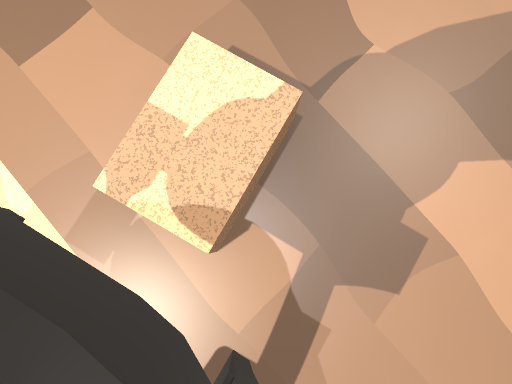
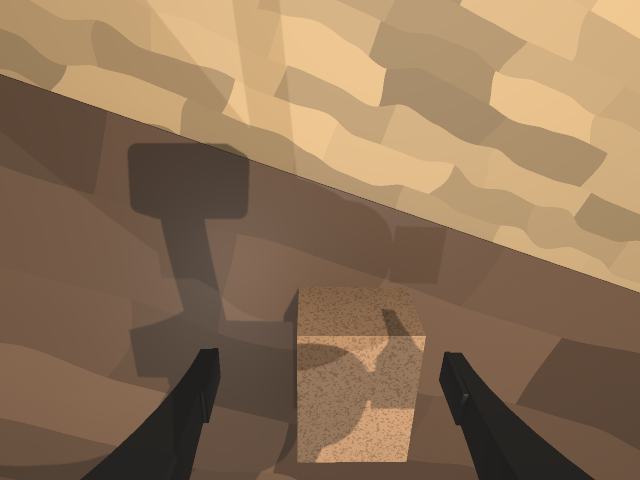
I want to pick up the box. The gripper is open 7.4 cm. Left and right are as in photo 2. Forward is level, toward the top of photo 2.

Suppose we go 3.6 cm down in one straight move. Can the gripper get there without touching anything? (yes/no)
yes
